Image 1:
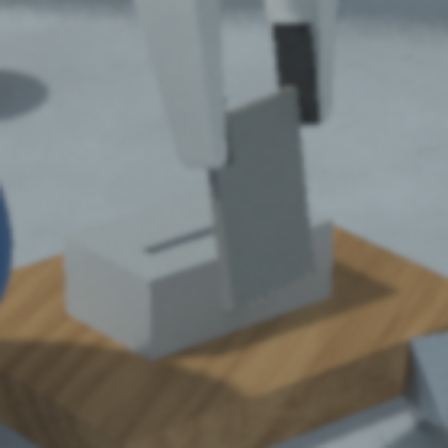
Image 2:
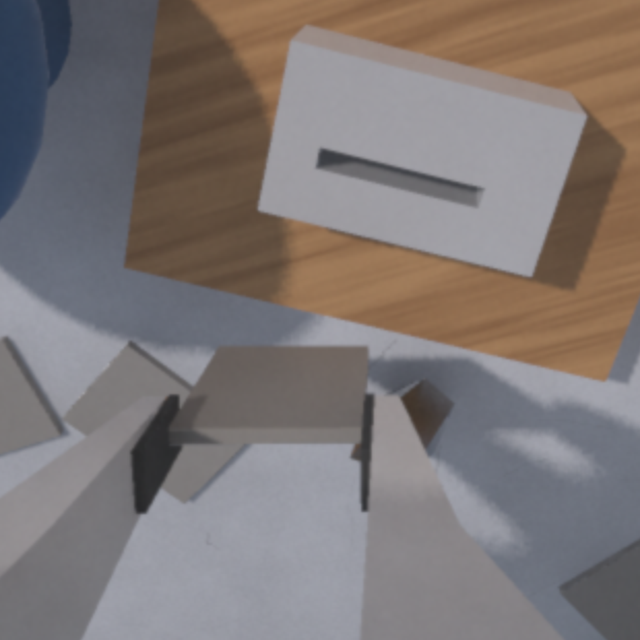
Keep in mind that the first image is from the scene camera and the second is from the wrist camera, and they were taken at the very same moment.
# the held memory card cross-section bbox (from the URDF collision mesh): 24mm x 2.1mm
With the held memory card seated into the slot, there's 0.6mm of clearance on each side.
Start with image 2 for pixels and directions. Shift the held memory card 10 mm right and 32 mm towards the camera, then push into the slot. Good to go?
No. Swing the held memory card's rear end 11° away from the camera, pivoting on its leading end. Roll it 14° clockwise, as seen from its rear end. Then make that move, and push it straight in.
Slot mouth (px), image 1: (199, 234)
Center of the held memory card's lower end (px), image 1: (270, 291)
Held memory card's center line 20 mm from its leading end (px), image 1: (257, 175)
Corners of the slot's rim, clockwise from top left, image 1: (140, 249), (246, 214), (258, 219), (151, 254)
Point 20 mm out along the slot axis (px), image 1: (199, 128)
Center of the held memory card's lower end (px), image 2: (294, 351)
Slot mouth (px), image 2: (399, 178)
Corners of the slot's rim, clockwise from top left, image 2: (319, 147), (484, 188), (478, 208), (315, 168)
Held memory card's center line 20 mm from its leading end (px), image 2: (278, 399)
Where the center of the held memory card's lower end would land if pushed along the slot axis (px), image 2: (296, 344)
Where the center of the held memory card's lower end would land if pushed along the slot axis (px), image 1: (270, 304)
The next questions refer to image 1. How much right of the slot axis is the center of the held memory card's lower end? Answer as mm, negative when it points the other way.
13
